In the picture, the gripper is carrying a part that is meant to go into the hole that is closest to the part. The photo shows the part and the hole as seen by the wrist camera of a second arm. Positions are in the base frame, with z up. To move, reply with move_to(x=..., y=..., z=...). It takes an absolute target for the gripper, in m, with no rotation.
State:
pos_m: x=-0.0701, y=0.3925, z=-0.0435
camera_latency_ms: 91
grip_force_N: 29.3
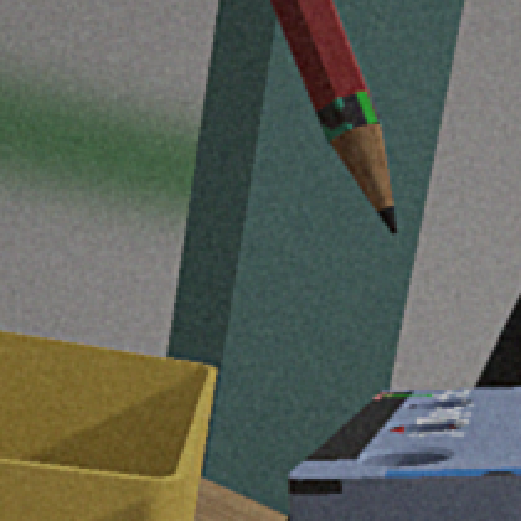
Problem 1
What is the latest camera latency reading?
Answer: 91 ms
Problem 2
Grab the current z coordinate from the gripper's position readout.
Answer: -0.0435 m
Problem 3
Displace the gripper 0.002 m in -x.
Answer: move_to(x=-0.0721, y=0.3925, z=-0.0435)
